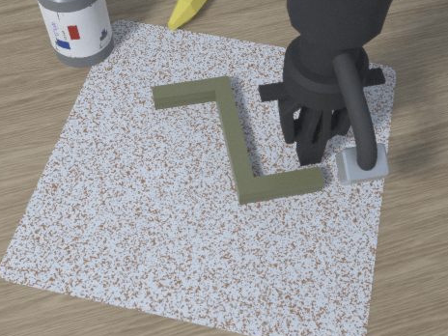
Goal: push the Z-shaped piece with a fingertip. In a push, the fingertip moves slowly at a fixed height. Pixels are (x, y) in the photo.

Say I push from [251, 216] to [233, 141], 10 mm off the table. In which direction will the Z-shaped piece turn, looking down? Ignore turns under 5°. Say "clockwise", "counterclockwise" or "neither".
neither
